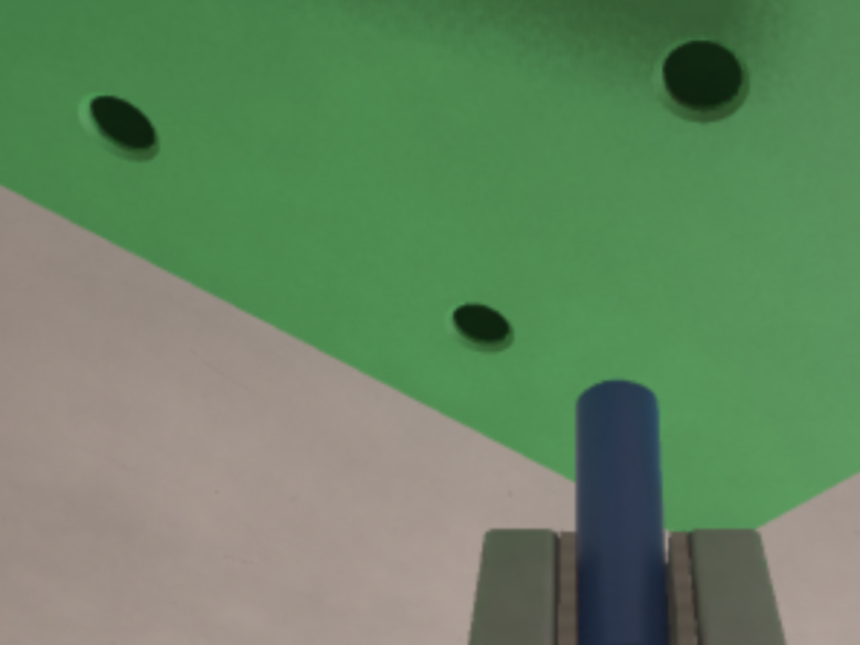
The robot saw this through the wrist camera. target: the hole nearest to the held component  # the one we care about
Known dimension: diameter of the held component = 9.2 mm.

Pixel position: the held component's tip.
x=616, y=399
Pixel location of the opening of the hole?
x=700, y=81
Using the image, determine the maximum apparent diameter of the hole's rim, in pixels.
81 px
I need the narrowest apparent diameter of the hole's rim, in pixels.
70 px
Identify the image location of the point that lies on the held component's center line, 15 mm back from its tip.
x=619, y=514
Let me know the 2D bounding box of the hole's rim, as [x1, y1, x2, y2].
[660, 44, 741, 115]
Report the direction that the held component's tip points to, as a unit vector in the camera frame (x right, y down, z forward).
[0.01, -0.86, 0.50]
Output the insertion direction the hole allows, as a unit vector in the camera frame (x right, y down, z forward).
[0.20, -0.85, 0.49]
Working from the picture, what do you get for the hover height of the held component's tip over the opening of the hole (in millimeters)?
37 mm
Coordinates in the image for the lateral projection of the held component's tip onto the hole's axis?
x=647, y=319
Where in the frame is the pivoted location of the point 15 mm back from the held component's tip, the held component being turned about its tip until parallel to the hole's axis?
x=590, y=512
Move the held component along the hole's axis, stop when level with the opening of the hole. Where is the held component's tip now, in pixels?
x=669, y=172
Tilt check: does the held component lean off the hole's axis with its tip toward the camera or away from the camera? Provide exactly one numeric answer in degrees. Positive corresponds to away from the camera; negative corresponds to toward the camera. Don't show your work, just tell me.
2
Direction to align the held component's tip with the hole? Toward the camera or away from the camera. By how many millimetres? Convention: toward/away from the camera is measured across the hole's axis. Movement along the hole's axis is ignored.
Toward, 14 mm
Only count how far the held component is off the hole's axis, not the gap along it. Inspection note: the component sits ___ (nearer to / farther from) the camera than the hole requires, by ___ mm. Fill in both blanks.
Farther from, 14 mm
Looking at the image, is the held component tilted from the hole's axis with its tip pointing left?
Yes
